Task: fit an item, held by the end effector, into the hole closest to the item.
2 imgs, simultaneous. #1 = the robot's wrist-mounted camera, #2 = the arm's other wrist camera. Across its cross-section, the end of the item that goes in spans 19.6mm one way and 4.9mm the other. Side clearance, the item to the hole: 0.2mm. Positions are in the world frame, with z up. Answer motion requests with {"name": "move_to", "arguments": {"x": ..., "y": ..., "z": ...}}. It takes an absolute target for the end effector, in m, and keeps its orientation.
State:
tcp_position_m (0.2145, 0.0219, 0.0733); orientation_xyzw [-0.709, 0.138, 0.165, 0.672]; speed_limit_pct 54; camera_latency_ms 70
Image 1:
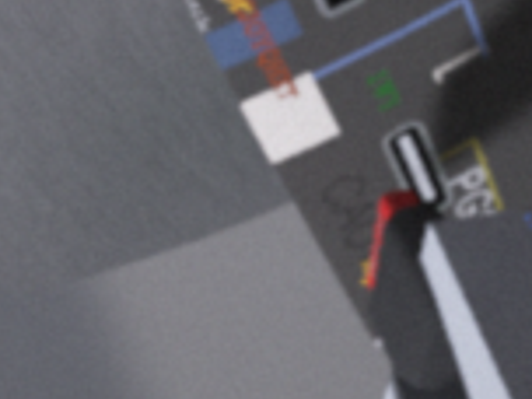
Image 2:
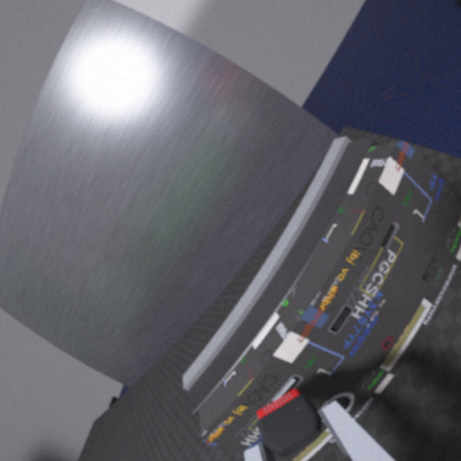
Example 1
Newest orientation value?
[-0.709, 0.138, 0.165, 0.672]
